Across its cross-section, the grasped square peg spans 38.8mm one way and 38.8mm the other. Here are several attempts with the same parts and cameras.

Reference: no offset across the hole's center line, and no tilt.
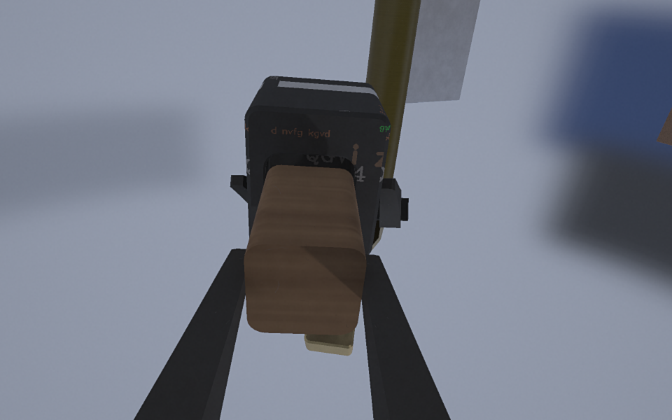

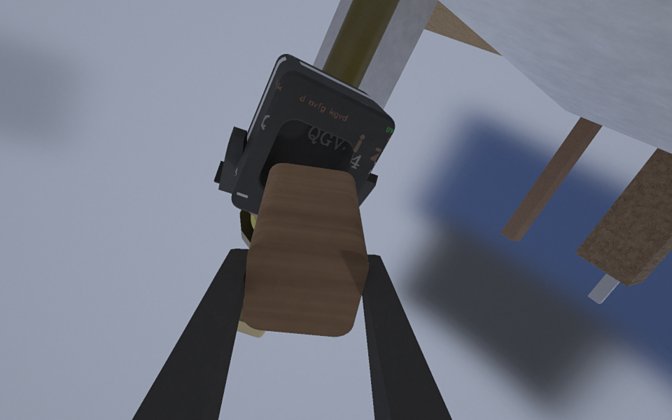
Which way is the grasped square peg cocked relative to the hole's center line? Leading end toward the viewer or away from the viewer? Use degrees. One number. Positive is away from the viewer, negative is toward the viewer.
0

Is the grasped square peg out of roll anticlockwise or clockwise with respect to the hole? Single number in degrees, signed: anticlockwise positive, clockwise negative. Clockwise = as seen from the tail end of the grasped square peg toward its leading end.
+17

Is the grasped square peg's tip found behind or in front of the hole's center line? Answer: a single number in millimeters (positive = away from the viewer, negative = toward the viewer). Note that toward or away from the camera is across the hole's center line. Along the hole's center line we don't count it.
+5

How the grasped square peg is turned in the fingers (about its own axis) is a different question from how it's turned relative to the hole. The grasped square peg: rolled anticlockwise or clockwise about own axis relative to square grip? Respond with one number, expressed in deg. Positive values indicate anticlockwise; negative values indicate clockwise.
-5
